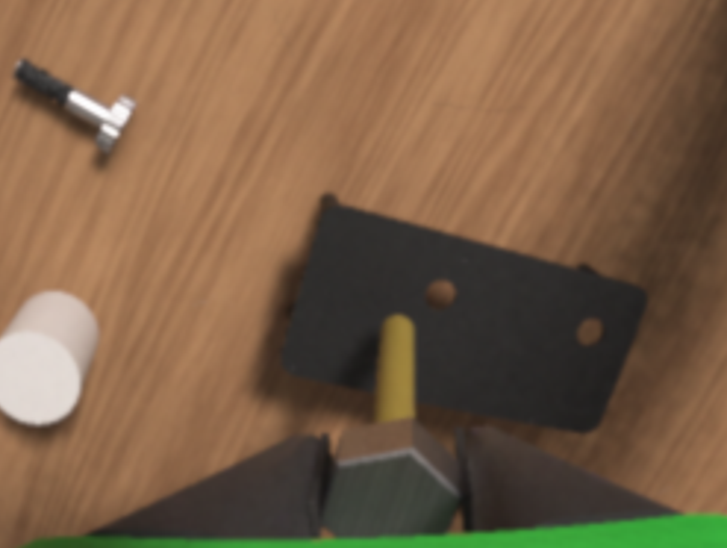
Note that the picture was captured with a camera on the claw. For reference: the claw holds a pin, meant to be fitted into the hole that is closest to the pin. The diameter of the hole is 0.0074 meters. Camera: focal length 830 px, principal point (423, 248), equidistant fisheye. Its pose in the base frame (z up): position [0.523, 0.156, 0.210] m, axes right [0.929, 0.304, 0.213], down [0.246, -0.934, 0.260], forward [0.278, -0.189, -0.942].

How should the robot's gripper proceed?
Swing the pin's back end 11 degrees right, pivoting on its tip. Move the pin 12.5 mm right and 3.1 mm up in the image. Then guide it straight in.

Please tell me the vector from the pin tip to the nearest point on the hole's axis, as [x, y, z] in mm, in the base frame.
[10.9, 6.8, 0.0]

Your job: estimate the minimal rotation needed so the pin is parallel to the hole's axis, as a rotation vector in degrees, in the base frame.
[-2, 11, 0]

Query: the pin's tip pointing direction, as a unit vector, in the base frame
[0.20, 0.04, -0.98]
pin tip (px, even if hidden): (397, 329)
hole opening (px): (440, 295)
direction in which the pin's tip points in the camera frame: [-0.01, -0.24, 0.97]
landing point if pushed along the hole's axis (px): (388, 312)
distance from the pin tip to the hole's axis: 12.8 mm
